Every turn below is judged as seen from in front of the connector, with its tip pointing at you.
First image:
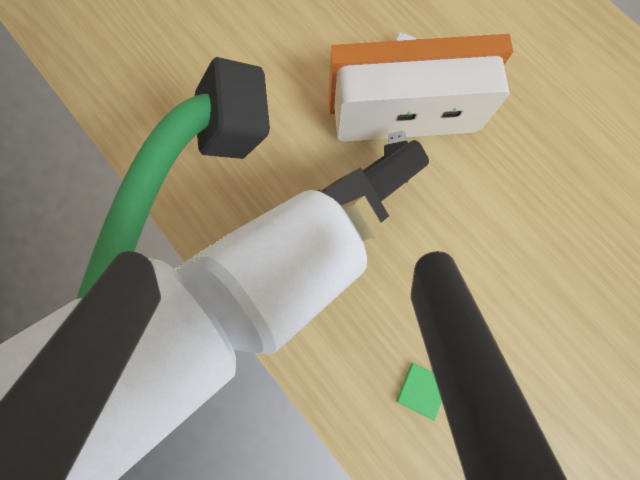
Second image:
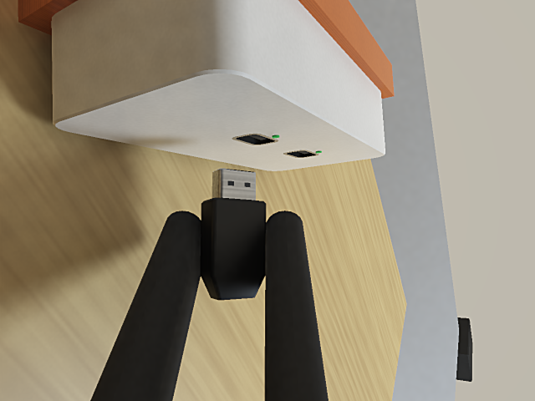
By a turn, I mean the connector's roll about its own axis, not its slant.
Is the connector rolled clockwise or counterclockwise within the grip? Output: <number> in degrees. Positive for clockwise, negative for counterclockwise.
-30.2
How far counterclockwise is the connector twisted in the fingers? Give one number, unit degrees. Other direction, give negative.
30.2
